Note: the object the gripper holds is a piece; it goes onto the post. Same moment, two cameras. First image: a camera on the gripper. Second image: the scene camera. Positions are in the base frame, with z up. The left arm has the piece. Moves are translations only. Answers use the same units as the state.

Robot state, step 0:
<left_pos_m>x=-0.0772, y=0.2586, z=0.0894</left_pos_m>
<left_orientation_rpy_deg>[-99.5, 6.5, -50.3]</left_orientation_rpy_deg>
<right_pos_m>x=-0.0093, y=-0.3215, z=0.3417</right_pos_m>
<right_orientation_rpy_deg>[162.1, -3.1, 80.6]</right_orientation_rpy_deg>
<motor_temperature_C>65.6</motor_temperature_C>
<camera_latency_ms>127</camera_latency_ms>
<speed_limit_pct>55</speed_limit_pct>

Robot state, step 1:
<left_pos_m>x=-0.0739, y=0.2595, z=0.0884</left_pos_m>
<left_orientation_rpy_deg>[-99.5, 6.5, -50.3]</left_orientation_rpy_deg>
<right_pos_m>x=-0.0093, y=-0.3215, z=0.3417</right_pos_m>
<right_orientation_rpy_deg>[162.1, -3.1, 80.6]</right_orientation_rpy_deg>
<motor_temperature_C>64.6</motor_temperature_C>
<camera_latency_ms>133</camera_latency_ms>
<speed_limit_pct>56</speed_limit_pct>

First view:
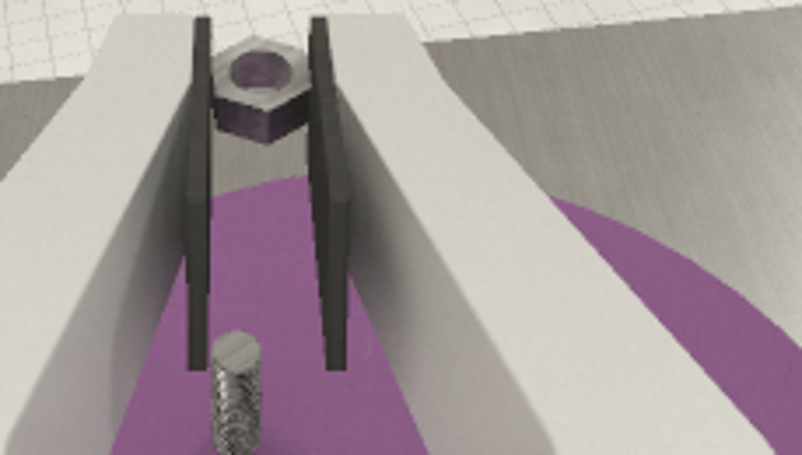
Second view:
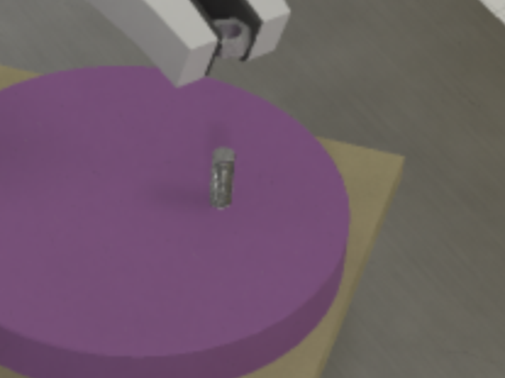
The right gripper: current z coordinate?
0.3417
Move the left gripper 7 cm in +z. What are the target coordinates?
x=-0.0739, y=0.2595, z=0.1584
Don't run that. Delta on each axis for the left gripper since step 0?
x=0.0033, y=0.0009, z=-0.0010
